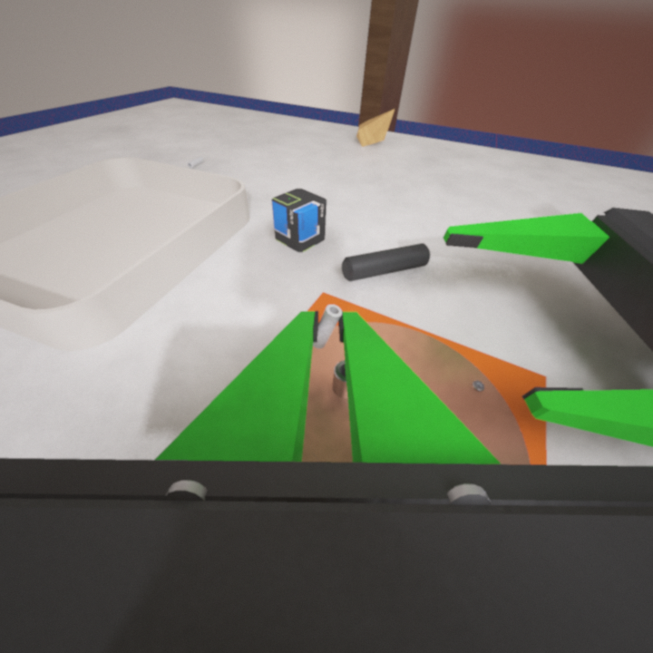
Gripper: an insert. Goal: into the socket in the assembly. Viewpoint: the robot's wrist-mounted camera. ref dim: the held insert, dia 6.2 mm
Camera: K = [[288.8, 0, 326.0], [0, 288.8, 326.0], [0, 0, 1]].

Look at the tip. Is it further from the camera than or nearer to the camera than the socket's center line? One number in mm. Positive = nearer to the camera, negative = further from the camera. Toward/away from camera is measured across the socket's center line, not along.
-9.7
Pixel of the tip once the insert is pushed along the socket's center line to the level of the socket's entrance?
[317, 347]
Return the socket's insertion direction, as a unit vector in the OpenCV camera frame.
[-0.04, 0.68, 0.73]
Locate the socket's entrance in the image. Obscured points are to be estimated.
[347, 370]
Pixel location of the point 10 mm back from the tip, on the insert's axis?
[325, 326]
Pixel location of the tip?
[318, 342]
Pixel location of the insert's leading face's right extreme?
[325, 344]
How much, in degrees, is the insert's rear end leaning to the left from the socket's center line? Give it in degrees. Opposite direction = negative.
-16
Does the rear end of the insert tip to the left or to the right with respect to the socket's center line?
Right
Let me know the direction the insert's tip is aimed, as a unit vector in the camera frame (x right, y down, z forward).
[-0.32, 0.65, 0.69]
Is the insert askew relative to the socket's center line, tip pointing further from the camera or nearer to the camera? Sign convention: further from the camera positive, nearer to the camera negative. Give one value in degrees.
-2
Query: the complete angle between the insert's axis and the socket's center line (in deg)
16
